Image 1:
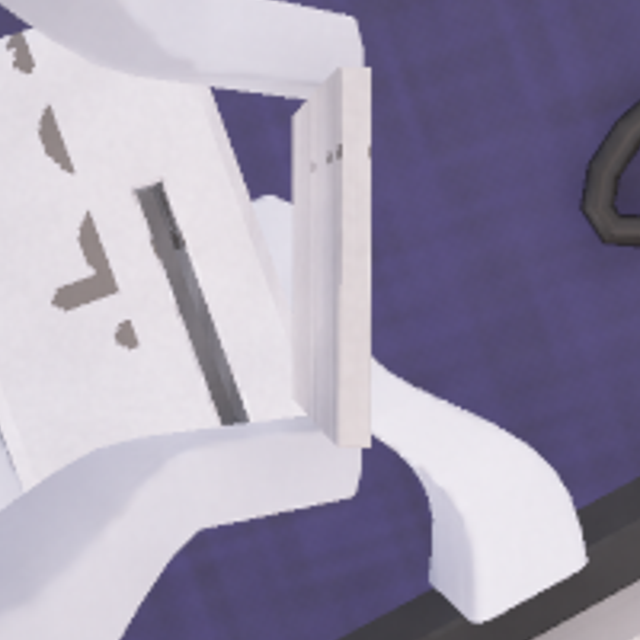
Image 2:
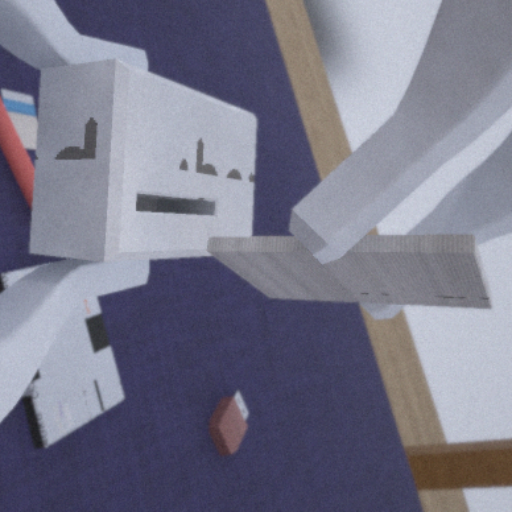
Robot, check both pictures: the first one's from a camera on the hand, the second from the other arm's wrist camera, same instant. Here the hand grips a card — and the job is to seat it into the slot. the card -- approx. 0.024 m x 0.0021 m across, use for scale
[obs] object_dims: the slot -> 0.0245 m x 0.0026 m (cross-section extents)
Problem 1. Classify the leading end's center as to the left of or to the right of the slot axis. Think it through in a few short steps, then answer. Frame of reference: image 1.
Leading end at [304, 257], slot at [195, 311]
Gap along the axis ≈ 10.1 mm
Pushed straight in, it lands at [284, 258]
Its miss has a component of 89.1 px right
Scale that way ≈ 10.82 px/mm
Offset = 89.1 / 10.82 = 8.2 mm
Final answer: Right
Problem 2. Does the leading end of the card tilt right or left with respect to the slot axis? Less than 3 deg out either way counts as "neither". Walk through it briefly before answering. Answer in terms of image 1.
Leading end at [304, 257]
30 mm back along its center line: [350, 257]
If it were straight, that would be at [388, 255]
The difference has a component of 37.3 px left
At about 15.11 px/mm, that's 37.3 / 15.11 = 2.5 mm
Its tail end leans asin(2.5 / 30) = 5° that way, so its leading end points right
Final answer: Right
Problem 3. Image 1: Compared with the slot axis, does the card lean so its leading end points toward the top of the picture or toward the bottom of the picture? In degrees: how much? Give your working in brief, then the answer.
Leading end at [304, 257]
30 mm back along its center line: [350, 257]
If it were straight, that would be at [388, 255]
The difference has a component of 2.6 px toward the bottom of the picture
At about 15.51 px/mm, that's 2.6 / 15.51 = 0.2 mm
Its tail end leans asin(0.2 / 30) = 0° that way
Final answer: 0 deg
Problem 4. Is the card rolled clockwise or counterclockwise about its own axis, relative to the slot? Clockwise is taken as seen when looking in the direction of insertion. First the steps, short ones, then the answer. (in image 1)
Across its leading end, its midline runs from [304, 398] to [304, 116]
Matched to the slot, that would run from [352, 389] to [255, 124]
So it's rolled about 20° clockwise
Final answer: Clockwise
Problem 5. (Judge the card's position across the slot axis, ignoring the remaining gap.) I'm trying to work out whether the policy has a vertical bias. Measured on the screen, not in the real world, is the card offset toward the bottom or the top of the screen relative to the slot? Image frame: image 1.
Top
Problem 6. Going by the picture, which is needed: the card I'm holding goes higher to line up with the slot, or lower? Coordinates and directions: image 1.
lower
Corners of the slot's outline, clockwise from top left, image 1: [135, 190], [162, 180], [254, 431], [228, 441]
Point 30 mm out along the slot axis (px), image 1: [240, 325]
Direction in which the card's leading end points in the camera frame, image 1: [-0.12, -0.02, 0.99]
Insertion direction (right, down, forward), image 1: [-0.20, -0.01, 0.98]
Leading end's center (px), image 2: [241, 270]
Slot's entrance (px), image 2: [181, 205]
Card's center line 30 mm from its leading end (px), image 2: [466, 275]
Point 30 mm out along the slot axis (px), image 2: [377, 214]
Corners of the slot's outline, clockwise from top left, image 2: [138, 193], [217, 201], [216, 215], [137, 211]
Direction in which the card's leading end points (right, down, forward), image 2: [-0.83, 0.07, 0.56]
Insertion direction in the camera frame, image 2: [-0.81, -0.01, 0.58]
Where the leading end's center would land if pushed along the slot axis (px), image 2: [184, 264]
